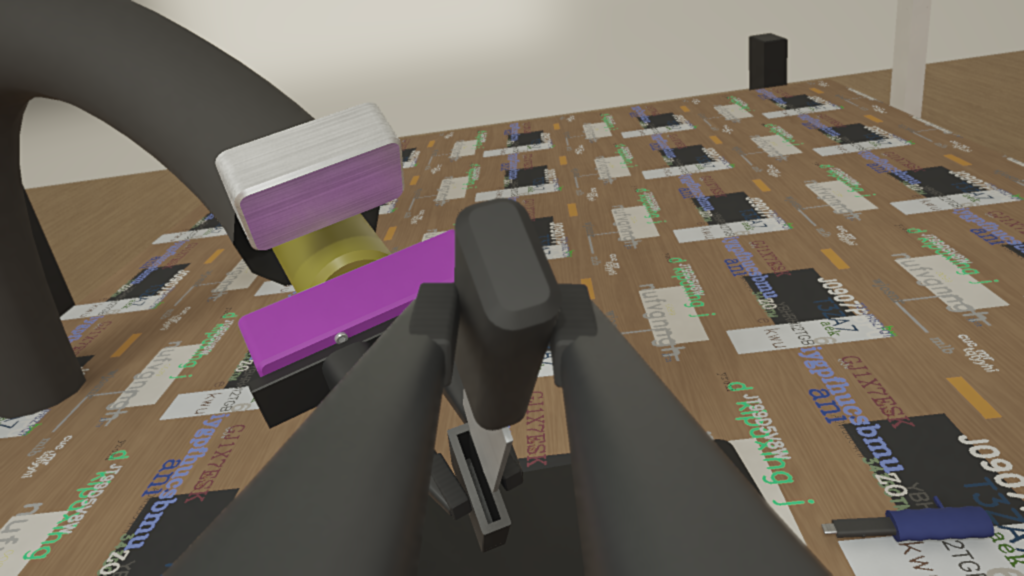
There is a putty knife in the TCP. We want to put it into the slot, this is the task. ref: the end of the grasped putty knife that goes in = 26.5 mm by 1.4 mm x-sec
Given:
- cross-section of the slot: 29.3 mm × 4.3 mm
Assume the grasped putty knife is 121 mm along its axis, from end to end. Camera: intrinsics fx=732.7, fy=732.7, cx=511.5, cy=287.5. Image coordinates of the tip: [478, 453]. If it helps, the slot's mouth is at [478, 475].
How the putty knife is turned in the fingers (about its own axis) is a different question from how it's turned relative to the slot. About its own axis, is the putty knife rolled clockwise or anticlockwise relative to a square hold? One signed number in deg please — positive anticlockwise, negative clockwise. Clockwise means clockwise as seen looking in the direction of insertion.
+19.7
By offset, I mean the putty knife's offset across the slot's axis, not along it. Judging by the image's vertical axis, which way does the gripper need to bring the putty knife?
Down
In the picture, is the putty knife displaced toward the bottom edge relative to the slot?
No
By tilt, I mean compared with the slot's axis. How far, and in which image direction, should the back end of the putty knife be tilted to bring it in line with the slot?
1.8° to the left
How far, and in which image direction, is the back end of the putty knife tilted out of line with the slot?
1.8° to the right
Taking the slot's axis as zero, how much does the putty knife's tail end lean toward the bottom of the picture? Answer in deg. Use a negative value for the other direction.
+0.3
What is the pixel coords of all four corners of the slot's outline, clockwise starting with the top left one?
[456, 434], [469, 430], [501, 519], [488, 524]
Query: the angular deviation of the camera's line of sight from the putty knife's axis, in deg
13.3
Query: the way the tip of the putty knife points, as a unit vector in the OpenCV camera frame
[-0.08, 0.44, 0.90]
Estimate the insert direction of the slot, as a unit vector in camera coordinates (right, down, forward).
[-0.04, 0.44, 0.90]
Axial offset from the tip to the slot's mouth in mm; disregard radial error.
Unclear from nearly end-on: about 5 to 29 mm. A side view would help.
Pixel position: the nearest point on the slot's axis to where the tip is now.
[478, 463]
